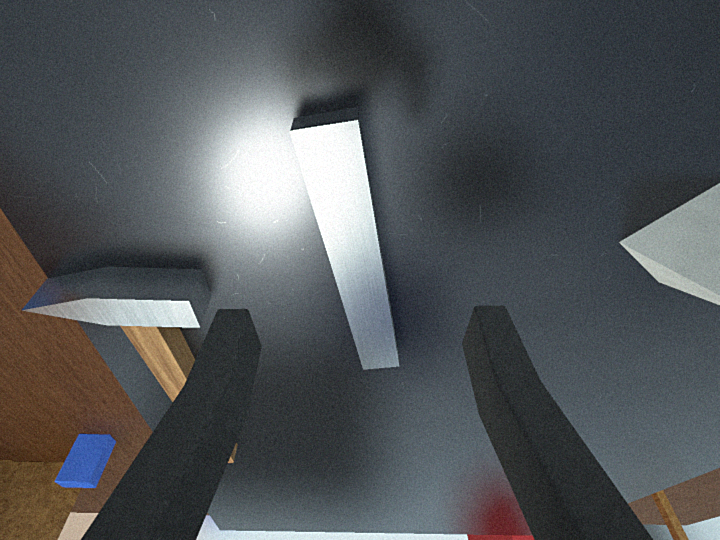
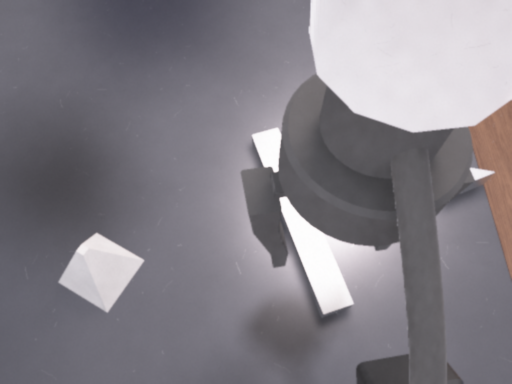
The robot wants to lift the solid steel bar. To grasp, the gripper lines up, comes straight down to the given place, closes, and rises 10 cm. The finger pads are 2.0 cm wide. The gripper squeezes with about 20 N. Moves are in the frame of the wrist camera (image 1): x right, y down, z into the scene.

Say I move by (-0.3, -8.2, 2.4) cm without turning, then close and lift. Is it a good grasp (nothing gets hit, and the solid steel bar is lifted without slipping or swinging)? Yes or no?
No

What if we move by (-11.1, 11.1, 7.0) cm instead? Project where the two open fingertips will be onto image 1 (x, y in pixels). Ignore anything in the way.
(69, 532) and (198, 531)

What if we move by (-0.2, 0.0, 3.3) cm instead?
(273, 315) and (436, 313)
